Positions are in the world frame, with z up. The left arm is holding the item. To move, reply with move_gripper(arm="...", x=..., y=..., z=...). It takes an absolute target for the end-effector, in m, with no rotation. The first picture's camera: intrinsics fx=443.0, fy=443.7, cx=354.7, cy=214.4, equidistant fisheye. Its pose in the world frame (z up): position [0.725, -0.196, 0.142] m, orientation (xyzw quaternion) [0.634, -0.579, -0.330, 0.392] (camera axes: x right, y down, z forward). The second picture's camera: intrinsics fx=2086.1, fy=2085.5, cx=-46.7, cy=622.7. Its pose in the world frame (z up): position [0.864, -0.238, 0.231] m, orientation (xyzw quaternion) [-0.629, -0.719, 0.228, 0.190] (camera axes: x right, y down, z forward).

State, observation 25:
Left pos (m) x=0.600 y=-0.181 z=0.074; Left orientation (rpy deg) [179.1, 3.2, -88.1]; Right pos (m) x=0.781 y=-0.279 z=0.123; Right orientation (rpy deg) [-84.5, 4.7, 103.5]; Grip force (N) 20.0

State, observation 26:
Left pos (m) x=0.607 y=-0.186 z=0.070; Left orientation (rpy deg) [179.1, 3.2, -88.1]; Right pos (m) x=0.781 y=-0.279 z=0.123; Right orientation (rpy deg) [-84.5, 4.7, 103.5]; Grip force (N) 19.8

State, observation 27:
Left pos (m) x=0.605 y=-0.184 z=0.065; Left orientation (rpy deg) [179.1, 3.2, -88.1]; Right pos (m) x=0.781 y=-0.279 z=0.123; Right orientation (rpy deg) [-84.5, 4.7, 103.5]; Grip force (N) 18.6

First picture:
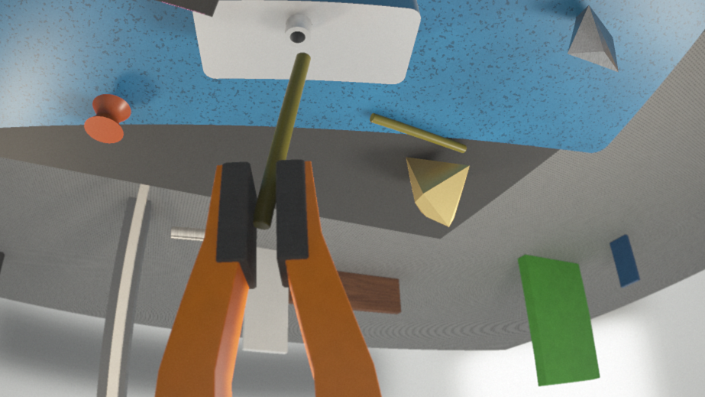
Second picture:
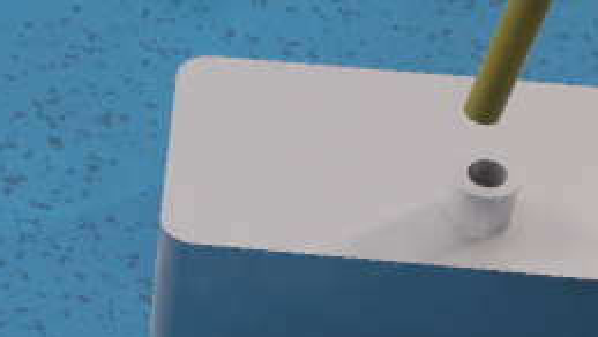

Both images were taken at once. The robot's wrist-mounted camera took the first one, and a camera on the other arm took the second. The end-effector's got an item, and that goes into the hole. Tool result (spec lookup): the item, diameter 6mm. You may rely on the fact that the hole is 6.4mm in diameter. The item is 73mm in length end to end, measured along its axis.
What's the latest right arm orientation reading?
[-84.5, 4.7, 103.5]
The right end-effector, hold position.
move_gripper(arm="right", x=0.781, y=-0.279, z=0.123)
